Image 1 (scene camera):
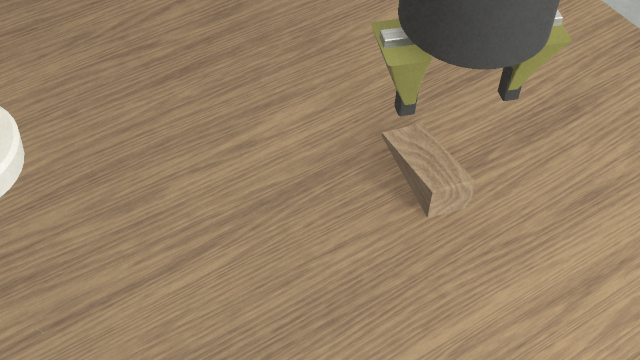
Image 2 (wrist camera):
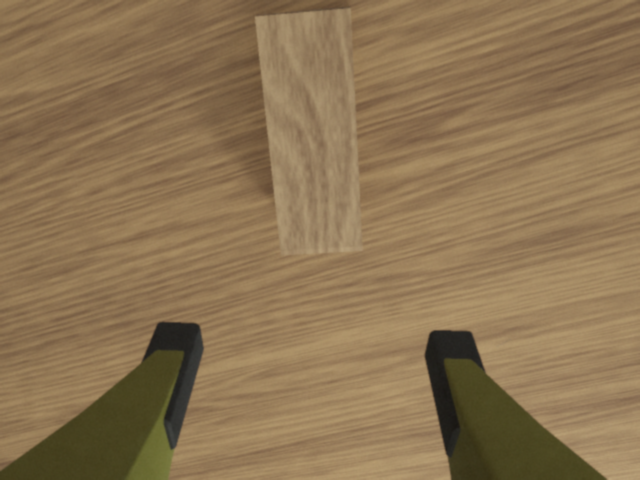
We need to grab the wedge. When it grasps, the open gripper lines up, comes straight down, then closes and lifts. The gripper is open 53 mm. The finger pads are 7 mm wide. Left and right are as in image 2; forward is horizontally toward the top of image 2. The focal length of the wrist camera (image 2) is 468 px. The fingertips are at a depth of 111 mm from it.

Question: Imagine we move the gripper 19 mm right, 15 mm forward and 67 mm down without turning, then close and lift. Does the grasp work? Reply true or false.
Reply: false

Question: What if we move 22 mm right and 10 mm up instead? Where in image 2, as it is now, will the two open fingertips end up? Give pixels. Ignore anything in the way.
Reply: [293, 373] and [535, 380]

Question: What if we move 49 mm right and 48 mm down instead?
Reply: [389, 227] and [554, 232]

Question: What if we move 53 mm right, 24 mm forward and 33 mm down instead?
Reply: [418, 184] and [619, 190]

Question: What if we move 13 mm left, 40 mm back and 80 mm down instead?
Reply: [227, 262] and [351, 266]

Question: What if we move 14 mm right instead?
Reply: [260, 337] and [484, 343]

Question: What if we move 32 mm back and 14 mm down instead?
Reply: [228, 375] and [403, 380]

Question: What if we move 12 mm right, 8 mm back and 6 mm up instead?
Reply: [251, 379] and [475, 386]

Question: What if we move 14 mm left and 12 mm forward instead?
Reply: [134, 298] and [372, 305]
